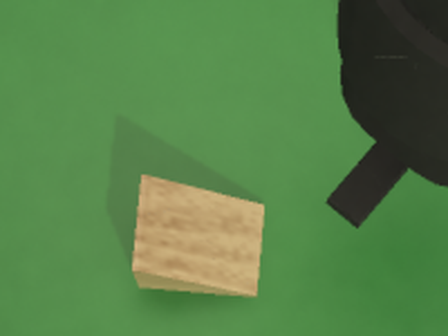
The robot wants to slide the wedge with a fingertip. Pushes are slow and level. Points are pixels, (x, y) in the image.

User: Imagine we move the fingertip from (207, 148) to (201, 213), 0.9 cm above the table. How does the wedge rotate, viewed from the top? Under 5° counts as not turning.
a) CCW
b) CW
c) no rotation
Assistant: b

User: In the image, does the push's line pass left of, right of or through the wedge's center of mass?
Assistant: Right of it

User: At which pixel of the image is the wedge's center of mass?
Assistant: (184, 239)

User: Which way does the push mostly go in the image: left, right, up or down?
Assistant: down
